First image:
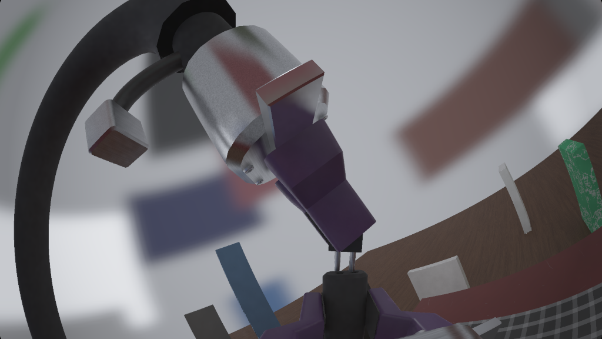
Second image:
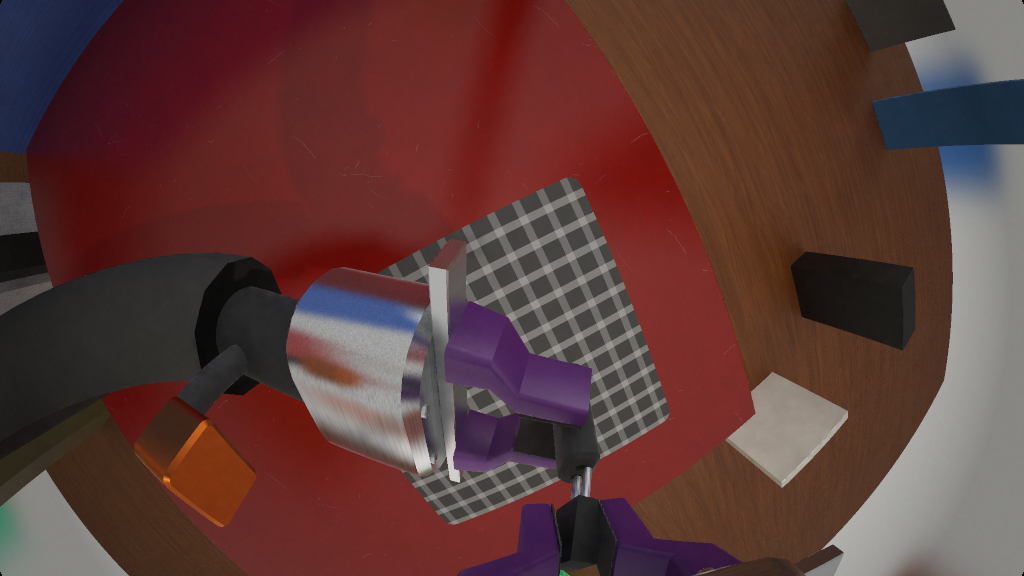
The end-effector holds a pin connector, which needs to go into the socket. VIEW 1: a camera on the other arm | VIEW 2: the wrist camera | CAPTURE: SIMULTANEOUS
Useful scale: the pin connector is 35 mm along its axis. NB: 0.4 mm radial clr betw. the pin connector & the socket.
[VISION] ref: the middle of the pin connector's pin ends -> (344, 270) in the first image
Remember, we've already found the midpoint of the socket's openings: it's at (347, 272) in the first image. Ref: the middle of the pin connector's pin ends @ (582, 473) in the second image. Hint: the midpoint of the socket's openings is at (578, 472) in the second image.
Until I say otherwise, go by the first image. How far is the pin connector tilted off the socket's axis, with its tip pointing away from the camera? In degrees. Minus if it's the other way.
11

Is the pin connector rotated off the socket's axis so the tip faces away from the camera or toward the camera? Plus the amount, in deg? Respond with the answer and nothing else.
away, 11 degrees

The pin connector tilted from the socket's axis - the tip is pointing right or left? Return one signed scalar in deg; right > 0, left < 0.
-3

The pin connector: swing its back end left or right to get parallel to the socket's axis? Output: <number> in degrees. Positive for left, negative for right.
3

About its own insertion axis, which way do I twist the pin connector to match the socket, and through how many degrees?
Counterclockwise, through 14 degrees.

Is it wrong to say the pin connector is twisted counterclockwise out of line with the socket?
Yes

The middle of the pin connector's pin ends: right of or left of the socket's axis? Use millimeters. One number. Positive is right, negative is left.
-1.6

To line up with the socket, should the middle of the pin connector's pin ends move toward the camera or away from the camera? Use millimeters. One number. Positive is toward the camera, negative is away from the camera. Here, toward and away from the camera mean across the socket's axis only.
0.7

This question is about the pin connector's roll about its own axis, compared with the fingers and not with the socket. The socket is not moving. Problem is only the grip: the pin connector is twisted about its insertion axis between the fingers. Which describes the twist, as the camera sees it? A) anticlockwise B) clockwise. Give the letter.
B

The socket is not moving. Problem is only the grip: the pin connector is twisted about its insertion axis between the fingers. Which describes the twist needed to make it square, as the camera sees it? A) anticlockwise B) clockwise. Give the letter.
A
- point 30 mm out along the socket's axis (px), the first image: (347, 217)
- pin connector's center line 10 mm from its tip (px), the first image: (345, 253)
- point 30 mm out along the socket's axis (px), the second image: (587, 551)
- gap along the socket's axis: 0.9 mm
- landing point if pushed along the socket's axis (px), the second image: (582, 471)
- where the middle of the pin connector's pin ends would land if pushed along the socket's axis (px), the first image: (344, 272)
